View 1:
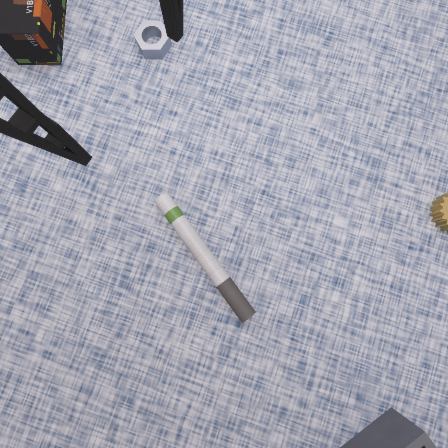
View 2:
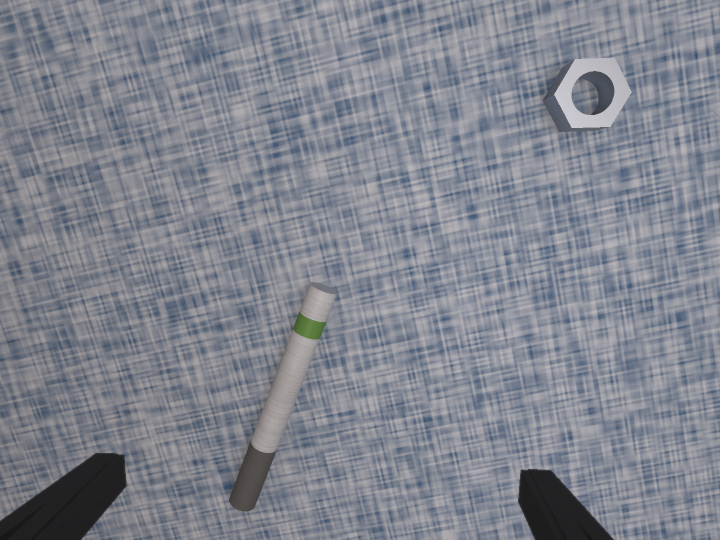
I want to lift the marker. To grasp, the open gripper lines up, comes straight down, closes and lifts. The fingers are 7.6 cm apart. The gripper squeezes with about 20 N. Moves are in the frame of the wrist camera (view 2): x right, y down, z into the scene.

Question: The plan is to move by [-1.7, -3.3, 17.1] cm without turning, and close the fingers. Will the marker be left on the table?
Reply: Yes.

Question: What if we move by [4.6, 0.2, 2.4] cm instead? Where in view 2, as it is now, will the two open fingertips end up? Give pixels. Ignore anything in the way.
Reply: [362, 435] and [678, 447]

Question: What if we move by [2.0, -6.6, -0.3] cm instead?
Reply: [223, 126] and [631, 131]

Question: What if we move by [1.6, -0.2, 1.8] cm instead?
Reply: [231, 429] and [562, 440]

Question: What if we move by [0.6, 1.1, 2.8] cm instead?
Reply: [205, 466] and [507, 477]

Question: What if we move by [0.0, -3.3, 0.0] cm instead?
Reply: [126, 299] and [518, 309]

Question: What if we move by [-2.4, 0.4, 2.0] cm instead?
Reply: [66, 452] and [387, 464]
